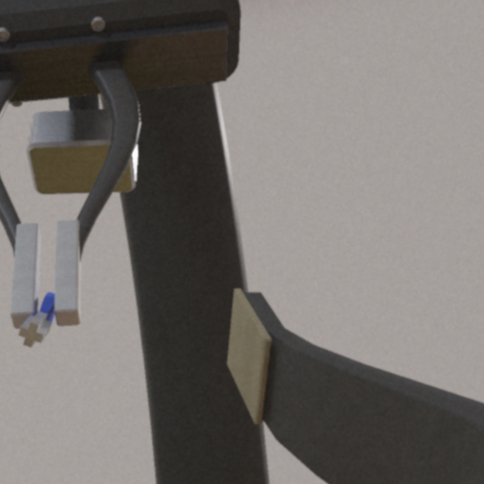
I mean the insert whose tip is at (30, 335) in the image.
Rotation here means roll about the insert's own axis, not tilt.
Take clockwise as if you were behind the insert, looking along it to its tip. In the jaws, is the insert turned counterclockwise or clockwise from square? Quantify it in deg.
22° counterclockwise
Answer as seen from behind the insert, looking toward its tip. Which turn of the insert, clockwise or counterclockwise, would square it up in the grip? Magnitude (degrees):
22° clockwise
